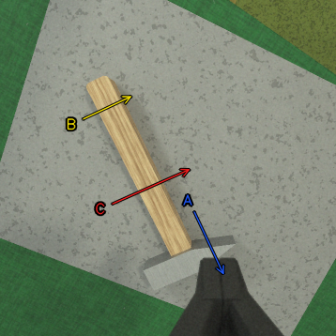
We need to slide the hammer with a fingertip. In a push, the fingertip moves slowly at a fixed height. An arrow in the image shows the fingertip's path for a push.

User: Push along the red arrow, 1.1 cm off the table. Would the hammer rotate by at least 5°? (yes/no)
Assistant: yes
